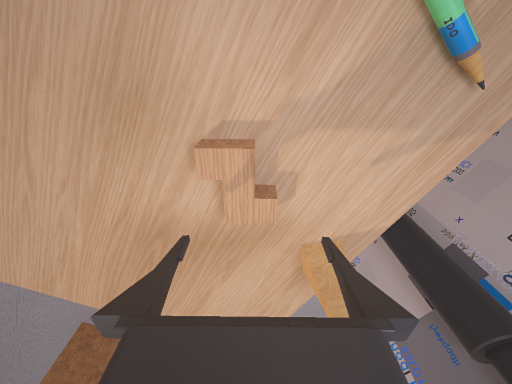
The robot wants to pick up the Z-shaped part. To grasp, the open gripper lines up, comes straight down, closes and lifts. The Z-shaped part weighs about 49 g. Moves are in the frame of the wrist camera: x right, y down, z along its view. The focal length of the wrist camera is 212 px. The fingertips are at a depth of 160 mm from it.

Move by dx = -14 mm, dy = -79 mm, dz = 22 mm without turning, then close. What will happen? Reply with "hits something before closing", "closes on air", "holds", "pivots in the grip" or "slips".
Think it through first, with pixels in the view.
Open fingertips: (181, 139) and (297, 140)
Their height above the table: 6 mm
Way in: clear.
The fingers overlap it by 21 mm from their tips.
They meet a corner or a slope.
That's too steep for friction to hold.
Answer: slips

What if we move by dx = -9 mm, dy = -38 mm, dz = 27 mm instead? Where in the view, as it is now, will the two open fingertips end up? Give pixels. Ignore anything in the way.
(188, 188) and (301, 189)

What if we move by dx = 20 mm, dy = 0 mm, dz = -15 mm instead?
(211, 242) and (356, 243)

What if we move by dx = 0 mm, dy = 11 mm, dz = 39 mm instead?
(202, 240) and (308, 241)

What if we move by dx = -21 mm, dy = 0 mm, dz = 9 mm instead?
(167, 235) and (291, 236)
